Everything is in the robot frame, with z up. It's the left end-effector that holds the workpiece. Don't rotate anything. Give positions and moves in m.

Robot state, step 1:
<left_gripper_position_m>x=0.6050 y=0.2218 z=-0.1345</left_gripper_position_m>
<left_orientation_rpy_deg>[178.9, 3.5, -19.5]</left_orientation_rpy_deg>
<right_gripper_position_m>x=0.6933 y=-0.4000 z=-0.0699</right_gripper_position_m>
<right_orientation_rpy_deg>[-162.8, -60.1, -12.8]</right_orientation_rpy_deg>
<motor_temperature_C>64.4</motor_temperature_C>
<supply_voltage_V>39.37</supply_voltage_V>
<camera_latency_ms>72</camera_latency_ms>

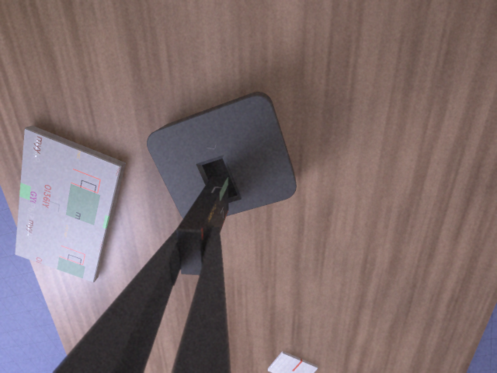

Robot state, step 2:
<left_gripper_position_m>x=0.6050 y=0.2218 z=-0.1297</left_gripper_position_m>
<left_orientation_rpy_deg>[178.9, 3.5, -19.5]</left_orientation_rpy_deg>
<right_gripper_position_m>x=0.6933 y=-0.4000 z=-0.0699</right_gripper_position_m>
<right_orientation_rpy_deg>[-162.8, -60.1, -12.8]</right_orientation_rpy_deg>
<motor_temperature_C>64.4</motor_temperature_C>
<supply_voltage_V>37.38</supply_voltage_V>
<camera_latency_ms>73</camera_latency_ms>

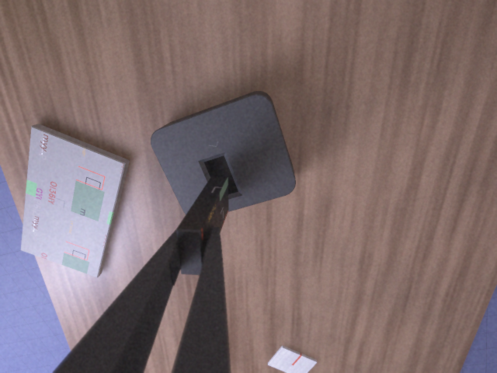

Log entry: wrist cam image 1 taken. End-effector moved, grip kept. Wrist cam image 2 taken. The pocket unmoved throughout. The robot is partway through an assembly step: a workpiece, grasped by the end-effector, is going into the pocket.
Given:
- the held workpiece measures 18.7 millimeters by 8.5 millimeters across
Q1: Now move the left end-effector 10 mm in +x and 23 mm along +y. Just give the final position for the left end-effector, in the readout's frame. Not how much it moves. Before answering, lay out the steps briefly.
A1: Now at x=0.6050 y=0.2218 z=-0.1297
Move by x=0.0100 y=0.0230 z=0.0000
x: 0.6050 + 0.0100 = 0.6150
y: 0.2218 + 0.0230 = 0.2448
z: -0.1297 + 0.0000 = -0.1297
So: x=0.6150 y=0.2448 z=-0.1297
